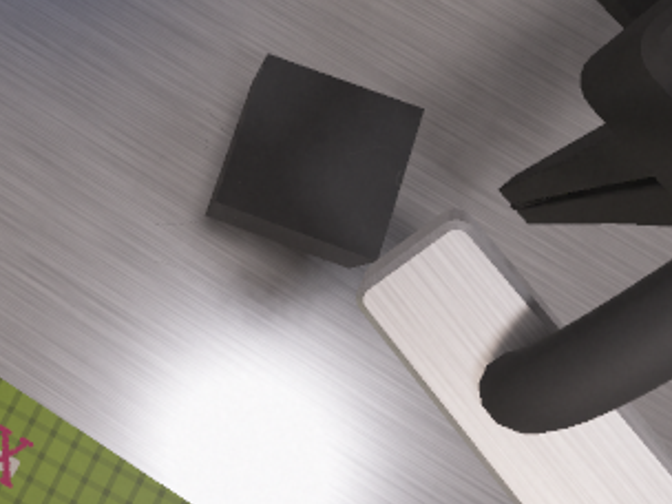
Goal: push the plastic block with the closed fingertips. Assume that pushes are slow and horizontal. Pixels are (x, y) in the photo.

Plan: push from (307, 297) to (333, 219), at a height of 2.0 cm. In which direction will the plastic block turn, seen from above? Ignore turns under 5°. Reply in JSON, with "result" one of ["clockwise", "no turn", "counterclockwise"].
{"result": "counterclockwise"}
